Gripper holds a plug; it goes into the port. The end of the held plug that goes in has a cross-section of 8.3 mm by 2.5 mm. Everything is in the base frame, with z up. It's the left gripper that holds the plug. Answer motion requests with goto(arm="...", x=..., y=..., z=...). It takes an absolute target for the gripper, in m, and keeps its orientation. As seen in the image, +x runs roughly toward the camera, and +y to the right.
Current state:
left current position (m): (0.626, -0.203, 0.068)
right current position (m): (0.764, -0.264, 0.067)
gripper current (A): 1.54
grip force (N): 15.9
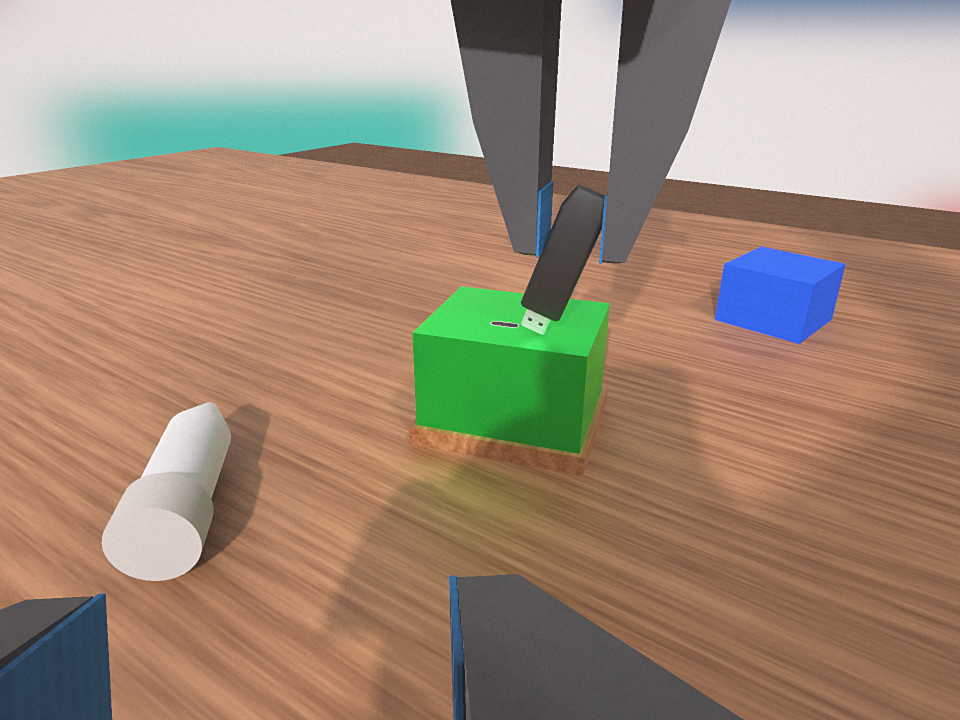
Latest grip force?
15.9 N
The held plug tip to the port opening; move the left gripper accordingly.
goto(arm="left", x=0.618, y=-0.211, z=0.067)
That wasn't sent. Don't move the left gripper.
goto(arm="left", x=0.626, y=-0.203, z=0.068)
